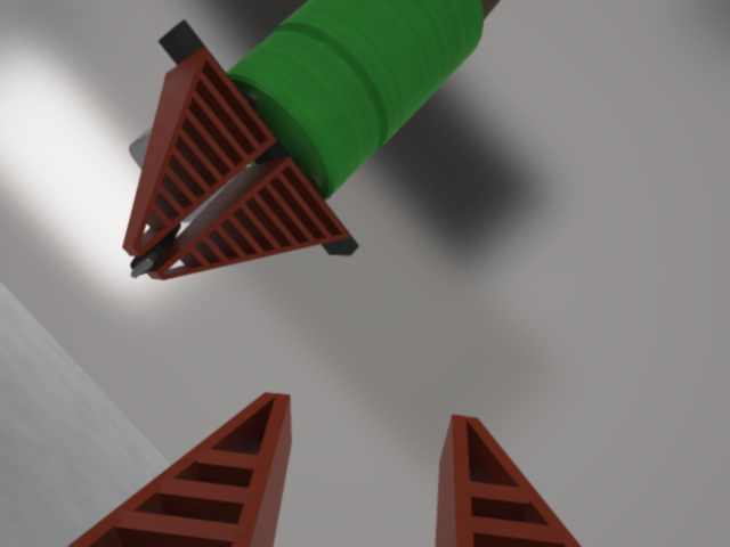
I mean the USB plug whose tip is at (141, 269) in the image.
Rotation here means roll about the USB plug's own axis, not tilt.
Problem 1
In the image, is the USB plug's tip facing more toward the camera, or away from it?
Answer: Toward

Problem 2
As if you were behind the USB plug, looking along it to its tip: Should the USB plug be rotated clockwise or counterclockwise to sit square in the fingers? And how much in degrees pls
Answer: Counterclockwise, 3°
